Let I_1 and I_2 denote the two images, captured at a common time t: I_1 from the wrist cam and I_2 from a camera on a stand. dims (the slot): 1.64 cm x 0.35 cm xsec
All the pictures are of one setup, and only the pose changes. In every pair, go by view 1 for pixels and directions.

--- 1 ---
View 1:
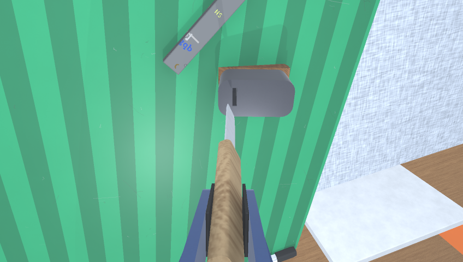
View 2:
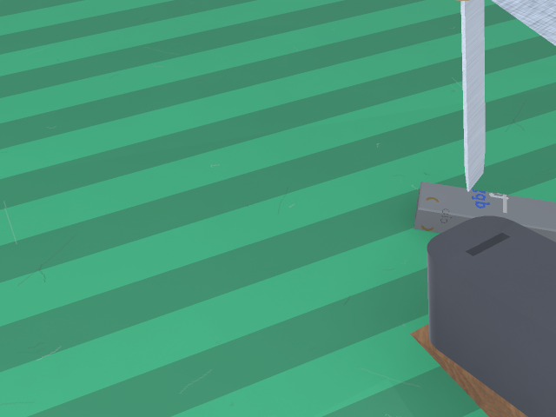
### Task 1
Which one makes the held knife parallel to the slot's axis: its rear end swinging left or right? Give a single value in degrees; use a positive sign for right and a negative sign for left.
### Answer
0

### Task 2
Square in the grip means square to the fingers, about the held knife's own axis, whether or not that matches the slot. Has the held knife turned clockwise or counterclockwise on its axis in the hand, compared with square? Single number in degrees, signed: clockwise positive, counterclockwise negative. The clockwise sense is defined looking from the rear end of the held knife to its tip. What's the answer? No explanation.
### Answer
-24

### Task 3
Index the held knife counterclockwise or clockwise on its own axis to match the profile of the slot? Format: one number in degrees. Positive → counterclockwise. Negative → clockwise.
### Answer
-24

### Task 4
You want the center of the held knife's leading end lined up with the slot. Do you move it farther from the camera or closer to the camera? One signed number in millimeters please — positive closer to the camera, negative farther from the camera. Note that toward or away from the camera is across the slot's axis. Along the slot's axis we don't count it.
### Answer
2.7

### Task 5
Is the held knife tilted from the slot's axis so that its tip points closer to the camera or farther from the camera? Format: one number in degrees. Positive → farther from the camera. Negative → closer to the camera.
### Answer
-2

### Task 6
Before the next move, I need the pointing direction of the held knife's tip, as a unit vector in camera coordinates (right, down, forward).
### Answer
[0.00, -0.49, 0.87]

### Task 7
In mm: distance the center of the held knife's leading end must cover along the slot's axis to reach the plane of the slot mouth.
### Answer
22.4 mm

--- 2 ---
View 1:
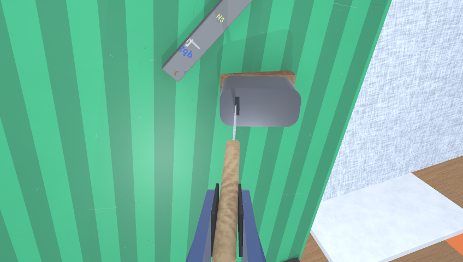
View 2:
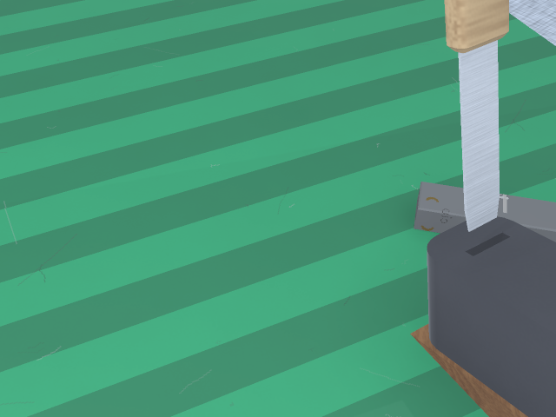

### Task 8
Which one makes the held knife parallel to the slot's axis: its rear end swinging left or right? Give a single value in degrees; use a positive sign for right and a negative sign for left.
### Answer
2

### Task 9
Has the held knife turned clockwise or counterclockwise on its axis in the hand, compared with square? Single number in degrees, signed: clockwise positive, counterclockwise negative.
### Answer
0

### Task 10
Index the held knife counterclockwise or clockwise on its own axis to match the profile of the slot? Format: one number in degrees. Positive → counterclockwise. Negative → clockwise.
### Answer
0

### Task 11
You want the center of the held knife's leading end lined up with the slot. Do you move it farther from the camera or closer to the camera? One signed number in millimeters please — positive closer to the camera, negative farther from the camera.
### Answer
1.5

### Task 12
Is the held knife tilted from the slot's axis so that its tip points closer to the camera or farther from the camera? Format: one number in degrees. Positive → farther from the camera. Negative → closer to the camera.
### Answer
-1

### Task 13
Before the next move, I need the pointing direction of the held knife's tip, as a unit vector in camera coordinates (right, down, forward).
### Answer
[0.03, -0.48, 0.88]

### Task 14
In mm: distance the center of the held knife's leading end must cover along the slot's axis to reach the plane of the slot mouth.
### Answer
7.5 mm
